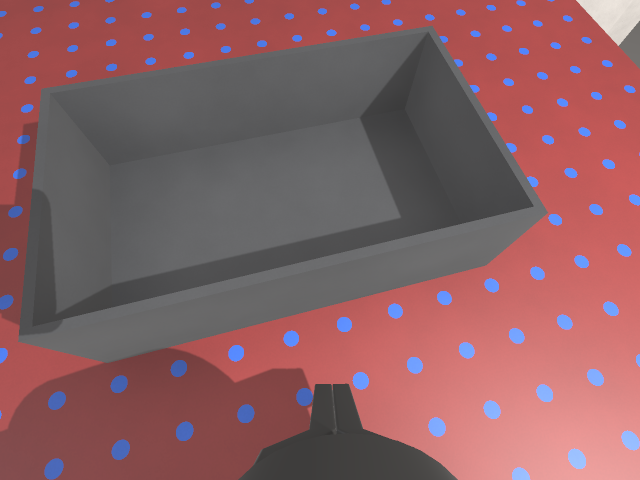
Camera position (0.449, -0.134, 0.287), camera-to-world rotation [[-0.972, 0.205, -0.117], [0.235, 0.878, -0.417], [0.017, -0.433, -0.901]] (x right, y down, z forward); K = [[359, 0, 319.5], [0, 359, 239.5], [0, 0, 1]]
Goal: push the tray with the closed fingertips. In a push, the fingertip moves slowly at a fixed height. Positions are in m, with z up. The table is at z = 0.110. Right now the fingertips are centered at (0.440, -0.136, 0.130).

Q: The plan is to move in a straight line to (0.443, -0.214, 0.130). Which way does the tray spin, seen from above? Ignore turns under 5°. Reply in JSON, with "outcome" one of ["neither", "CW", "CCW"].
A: {"outcome": "neither"}

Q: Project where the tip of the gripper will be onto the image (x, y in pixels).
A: (288, 233)

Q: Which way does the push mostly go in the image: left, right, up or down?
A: up

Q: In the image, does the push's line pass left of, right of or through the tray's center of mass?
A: Through it

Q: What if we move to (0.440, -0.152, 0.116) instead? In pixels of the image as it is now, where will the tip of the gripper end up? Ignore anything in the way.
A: (321, 364)

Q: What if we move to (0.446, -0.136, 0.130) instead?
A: (319, 404)
